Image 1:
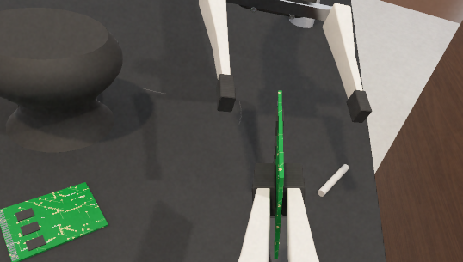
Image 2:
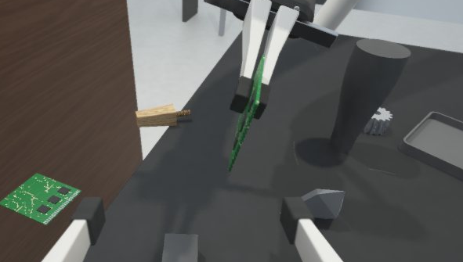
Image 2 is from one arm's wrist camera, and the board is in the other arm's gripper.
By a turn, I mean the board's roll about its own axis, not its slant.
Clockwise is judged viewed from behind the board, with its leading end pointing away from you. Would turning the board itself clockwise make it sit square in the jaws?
No
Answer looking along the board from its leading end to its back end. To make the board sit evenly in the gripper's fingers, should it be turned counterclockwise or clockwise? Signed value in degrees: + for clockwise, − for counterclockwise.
+2
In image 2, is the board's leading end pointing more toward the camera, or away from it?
Toward
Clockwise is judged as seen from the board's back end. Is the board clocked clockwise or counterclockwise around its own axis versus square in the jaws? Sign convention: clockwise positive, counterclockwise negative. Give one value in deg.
+2
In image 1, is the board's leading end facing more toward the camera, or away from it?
Away
